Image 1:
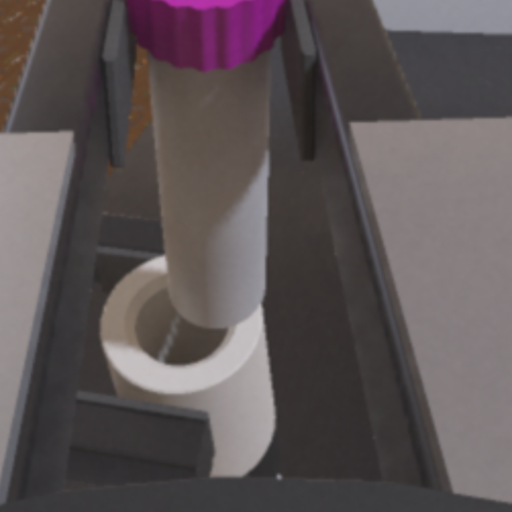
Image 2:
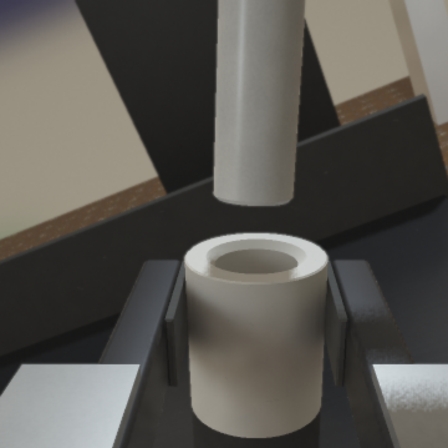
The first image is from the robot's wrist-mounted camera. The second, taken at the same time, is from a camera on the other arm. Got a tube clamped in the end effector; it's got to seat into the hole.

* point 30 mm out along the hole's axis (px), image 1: [161, 227]
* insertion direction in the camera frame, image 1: [0.11, 0.76, 0.64]
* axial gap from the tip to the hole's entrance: 11.3 mm
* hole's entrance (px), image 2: [256, 255]
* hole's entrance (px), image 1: [180, 318]
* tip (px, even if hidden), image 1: [216, 287]
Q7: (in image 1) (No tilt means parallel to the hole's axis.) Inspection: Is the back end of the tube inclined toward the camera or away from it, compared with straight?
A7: The back end is inclined 5° toward the camera.
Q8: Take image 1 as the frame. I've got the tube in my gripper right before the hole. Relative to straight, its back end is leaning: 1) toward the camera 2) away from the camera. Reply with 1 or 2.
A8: 1
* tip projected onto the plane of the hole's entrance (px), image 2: [253, 243]
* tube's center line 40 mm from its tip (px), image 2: [261, 20]
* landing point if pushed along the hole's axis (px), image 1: [222, 320]
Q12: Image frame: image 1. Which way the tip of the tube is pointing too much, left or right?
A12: It points too much to the left.
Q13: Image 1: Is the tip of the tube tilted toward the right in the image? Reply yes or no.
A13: no
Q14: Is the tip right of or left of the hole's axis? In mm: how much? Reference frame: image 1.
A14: right, 8.3 mm
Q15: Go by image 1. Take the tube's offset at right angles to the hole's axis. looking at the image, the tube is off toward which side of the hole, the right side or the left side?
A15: the right side
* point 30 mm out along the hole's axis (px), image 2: [256, 126]
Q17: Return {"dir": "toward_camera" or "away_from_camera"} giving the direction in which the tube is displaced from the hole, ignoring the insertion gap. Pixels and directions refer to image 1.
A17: {"dir": "toward_camera"}
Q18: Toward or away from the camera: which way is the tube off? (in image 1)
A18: Toward the camera
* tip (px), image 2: [253, 199]
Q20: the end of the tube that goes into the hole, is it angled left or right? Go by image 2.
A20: left
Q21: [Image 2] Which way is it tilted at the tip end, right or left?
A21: left
